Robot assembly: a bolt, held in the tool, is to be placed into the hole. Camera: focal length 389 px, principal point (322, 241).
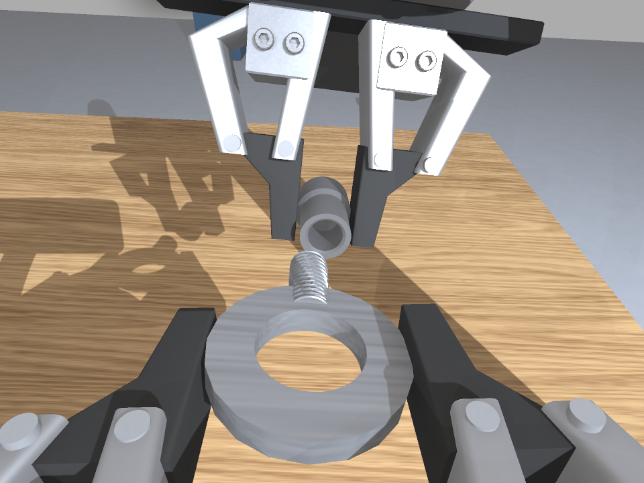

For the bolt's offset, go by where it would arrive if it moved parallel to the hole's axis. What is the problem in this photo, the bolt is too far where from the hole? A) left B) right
A
